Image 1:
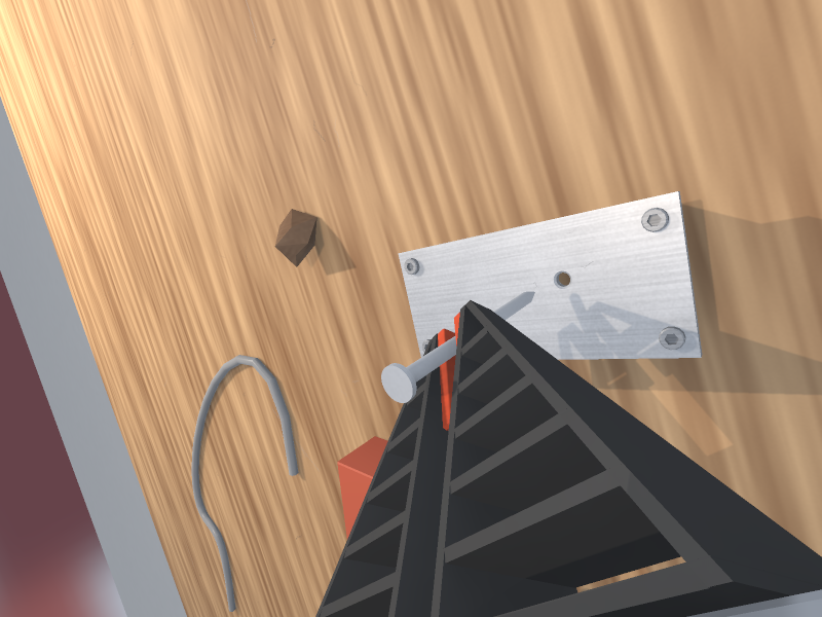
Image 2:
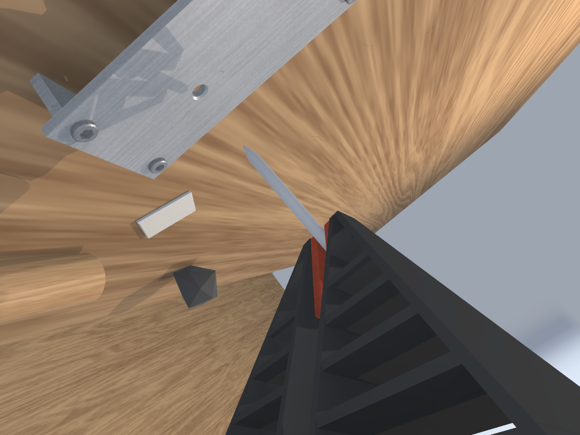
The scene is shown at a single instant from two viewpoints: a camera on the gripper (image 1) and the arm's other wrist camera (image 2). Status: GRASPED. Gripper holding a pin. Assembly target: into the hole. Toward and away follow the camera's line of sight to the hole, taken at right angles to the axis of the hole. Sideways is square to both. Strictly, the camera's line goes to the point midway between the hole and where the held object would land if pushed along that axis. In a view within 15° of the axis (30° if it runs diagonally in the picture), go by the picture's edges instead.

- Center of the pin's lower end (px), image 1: (534, 292)
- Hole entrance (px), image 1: (562, 280)
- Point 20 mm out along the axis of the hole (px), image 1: (534, 294)
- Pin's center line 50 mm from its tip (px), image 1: (410, 375)
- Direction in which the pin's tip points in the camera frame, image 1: [0.62, -0.30, 0.73]
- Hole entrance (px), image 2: (200, 92)
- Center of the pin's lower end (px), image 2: (243, 146)
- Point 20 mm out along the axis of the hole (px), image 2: (242, 144)
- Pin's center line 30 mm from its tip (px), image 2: (317, 231)
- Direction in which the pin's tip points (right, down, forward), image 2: [-0.62, -0.73, 0.30]
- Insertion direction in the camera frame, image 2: [-0.61, -0.76, 0.23]
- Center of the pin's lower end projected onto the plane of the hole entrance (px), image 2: (201, 93)
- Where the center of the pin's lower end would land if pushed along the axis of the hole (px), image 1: (562, 277)
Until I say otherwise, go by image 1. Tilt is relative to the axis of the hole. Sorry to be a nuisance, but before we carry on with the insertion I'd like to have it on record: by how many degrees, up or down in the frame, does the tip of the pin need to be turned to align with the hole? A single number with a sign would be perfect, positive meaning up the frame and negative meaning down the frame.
-3°
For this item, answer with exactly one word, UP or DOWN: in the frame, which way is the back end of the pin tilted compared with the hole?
DOWN
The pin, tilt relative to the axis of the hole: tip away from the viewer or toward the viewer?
Toward
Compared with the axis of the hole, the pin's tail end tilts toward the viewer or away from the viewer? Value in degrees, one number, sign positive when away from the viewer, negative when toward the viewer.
3
